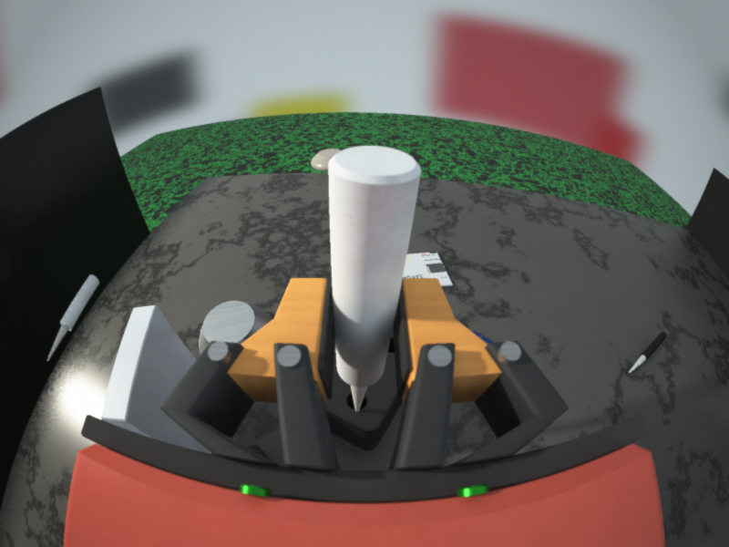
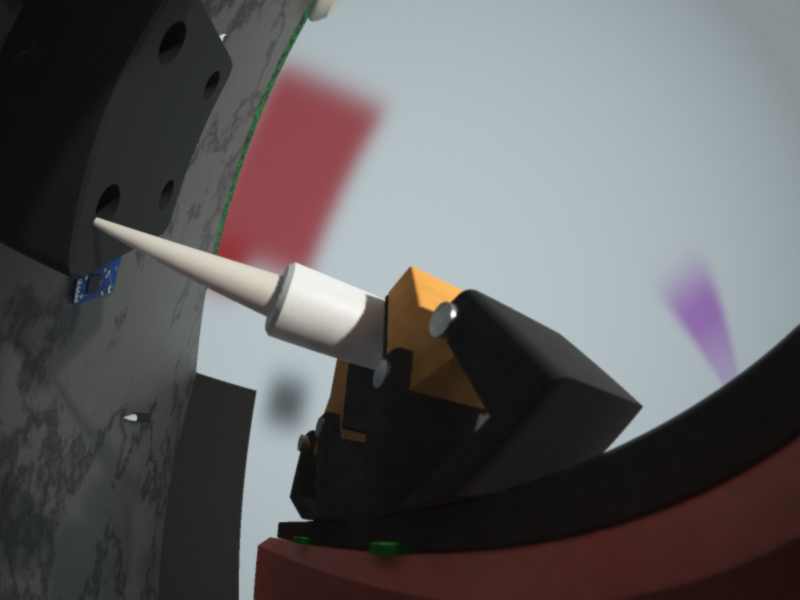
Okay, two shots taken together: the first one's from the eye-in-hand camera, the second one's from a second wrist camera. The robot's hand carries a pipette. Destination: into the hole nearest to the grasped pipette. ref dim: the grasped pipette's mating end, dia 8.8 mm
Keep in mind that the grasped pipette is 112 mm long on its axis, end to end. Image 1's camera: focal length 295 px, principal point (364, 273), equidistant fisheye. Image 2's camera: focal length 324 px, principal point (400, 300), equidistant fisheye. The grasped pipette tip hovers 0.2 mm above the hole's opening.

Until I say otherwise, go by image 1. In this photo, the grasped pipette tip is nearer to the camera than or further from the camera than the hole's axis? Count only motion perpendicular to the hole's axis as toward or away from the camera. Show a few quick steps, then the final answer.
Image 1: tip at (357, 409), hole at (357, 400)
Image 2: tip at (95, 221), hole at (107, 206)
Let g be the gap along the axis, d the offset away from image 1's camera, and s the offset to the right in image 1
s ≈ -0.2 mm
In image 1 it looks -4.5 mm out along the axis: 0.38 g + 0.93 d = -4.5
In image 2 it looks -1.5 mm out along the axis: 0.87 g + 0.32 d + 0.37 s = -1.5
Solving: g = 0.2 mm, d = -4.9 mm
Answer: Nearer

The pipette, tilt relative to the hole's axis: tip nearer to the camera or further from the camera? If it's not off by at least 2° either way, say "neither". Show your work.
Tip at (357, 409)
50 mm back along its center line: (361, 356)
If it were straight, that would be at (354, 354)
The difference has a component of 1.8 px nearer to the camera
At about 2.72 px/mm, that's 1.8 / 2.72 = 0.7 mm
Its rear end leans asin(0.7 / 50) = 1° that way, so its tip points further from the camera
Answer: neither

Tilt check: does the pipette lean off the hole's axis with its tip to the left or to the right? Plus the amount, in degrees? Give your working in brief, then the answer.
Tip at (357, 409)
50 mm back along its center line: (361, 356)
If it were straight, that would be at (354, 354)
The difference has a component of 7.2 px to the right
At about 3.21 px/mm, that's 7.2 / 3.21 = 2.2 mm
Its rear end leans asin(2.2 / 50) = 3° that way, so its tip points to the left
Answer: Left, 3°

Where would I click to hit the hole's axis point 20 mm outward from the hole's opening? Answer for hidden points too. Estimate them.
(356, 382)

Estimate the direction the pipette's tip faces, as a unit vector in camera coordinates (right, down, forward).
[-0.05, 0.72, 0.69]

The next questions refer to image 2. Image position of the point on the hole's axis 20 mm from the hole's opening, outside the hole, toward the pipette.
(184, 235)

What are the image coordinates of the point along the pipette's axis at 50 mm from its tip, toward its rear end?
(310, 309)

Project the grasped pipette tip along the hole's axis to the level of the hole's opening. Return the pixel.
(95, 221)

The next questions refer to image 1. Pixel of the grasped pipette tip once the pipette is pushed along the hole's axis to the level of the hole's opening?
(357, 410)

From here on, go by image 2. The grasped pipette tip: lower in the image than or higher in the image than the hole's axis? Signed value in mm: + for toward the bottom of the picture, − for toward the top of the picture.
3.7

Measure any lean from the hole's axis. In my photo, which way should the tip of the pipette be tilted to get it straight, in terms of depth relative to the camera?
Away from the camera

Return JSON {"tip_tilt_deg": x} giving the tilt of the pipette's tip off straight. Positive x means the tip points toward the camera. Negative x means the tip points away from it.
{"tip_tilt_deg": 2}
